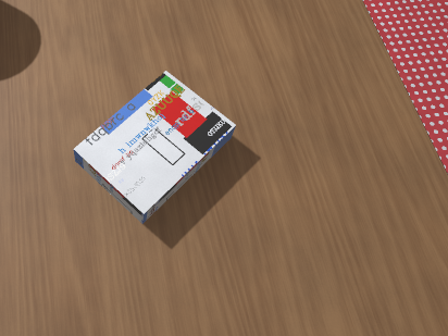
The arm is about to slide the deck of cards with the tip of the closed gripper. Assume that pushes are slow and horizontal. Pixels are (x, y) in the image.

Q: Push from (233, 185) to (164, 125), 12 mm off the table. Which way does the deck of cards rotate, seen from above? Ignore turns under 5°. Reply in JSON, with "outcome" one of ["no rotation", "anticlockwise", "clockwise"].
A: {"outcome": "anticlockwise"}
